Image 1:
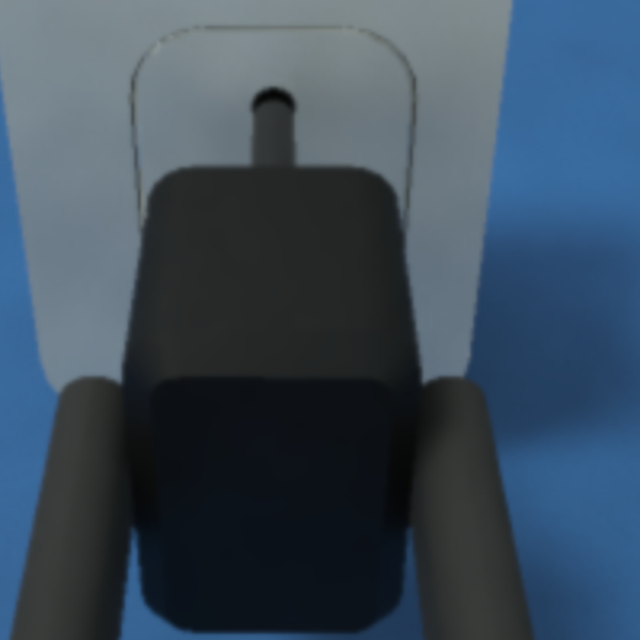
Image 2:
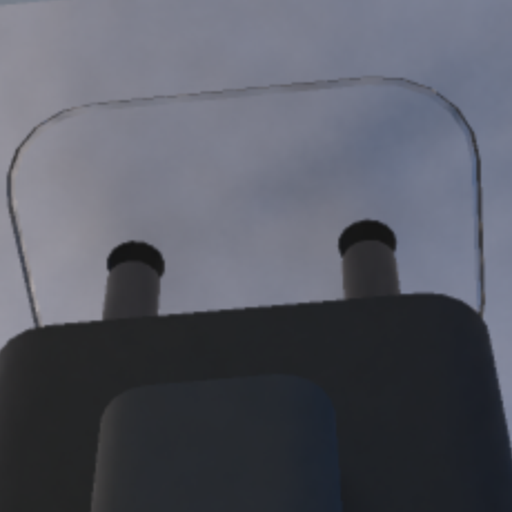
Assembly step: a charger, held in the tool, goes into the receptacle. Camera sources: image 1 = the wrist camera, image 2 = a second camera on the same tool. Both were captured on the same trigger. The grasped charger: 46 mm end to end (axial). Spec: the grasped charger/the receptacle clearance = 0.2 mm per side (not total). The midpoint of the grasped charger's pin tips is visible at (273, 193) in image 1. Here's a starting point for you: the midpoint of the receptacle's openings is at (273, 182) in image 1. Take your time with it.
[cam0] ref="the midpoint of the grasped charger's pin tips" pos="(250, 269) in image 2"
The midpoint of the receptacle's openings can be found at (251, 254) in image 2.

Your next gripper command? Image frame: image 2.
It's lined up and straight, so slide it straight in.

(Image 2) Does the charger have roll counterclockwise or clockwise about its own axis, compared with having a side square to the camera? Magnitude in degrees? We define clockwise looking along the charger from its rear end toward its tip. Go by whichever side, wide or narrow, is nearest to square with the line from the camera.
6° counterclockwise

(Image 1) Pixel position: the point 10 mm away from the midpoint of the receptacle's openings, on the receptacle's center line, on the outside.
(273, 235)

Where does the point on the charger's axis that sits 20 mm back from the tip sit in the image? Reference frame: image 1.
(272, 309)

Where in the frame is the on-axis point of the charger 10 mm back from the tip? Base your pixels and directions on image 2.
(250, 343)

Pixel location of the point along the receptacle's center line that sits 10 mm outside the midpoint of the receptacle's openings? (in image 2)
(251, 326)

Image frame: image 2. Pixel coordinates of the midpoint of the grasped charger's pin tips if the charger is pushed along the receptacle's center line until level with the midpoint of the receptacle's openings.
(250, 254)

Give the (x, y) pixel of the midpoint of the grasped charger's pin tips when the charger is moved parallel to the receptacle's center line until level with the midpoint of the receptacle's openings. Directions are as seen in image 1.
(273, 181)

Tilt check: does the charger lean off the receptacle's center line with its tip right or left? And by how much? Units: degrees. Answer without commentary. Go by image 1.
0°
